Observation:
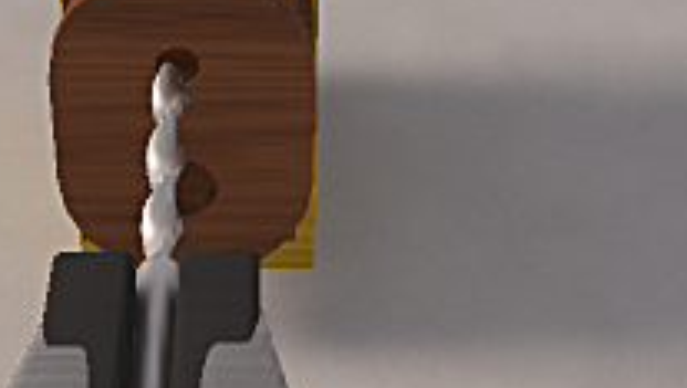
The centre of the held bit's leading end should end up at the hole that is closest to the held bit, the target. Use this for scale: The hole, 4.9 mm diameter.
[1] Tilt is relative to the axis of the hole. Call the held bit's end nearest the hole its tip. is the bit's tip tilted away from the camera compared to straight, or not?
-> no

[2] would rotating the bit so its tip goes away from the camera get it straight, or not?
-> yes

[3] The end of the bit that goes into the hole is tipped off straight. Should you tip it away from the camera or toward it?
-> away
